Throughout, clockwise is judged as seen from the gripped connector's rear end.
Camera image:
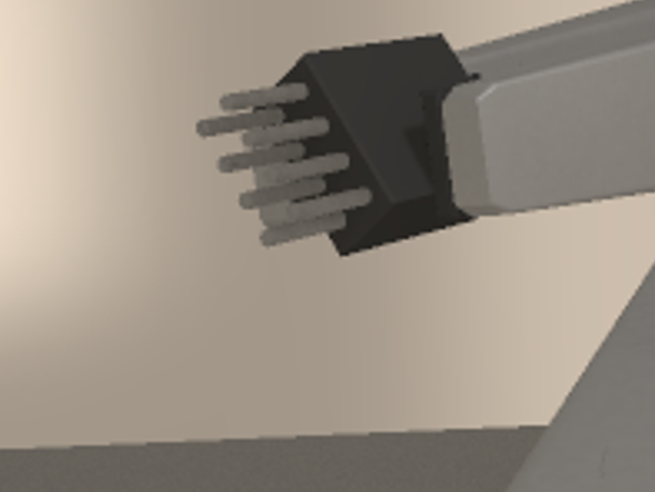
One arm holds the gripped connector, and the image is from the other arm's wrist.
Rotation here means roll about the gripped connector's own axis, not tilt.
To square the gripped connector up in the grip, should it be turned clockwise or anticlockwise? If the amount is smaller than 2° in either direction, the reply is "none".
Anticlockwise
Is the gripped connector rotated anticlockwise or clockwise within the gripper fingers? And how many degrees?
Clockwise, 31°
